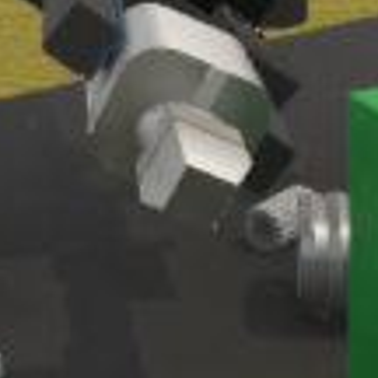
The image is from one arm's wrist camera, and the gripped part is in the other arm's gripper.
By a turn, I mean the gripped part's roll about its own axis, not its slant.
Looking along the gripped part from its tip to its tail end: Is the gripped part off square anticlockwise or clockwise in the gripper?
anticlockwise
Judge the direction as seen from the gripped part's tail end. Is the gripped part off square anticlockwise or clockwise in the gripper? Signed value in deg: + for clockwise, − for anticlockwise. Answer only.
11
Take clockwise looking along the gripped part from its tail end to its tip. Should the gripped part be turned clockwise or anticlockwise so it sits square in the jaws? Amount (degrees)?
anticlockwise, 11 degrees
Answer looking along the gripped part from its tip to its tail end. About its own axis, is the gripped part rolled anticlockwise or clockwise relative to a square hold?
anticlockwise
